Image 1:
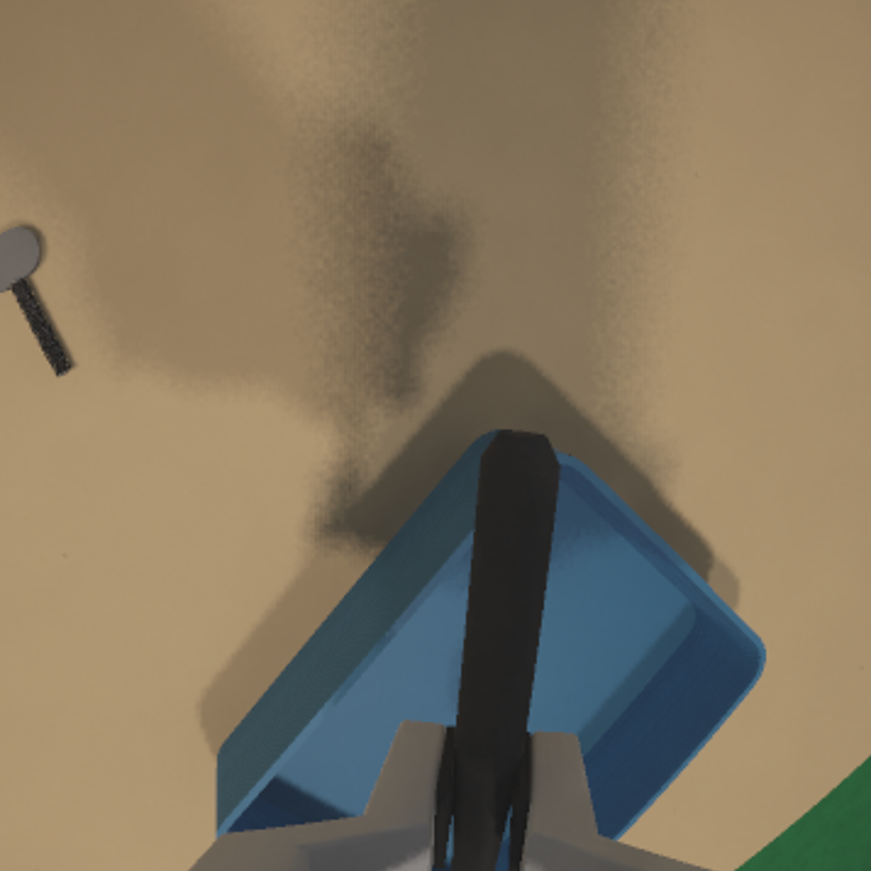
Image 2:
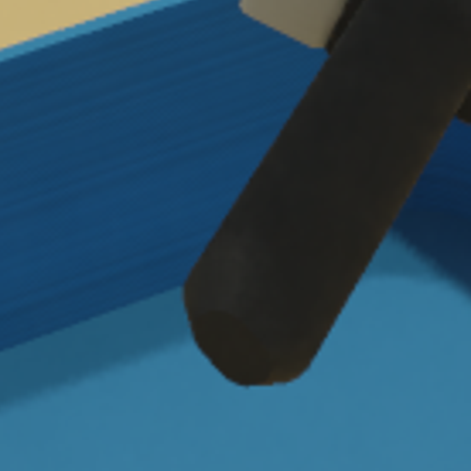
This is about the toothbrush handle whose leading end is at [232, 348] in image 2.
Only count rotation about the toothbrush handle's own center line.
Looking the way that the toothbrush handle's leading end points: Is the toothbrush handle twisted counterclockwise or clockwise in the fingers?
counterclockwise
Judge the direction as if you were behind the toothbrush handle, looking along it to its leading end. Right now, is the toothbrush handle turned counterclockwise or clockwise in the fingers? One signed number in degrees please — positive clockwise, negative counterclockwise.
-25
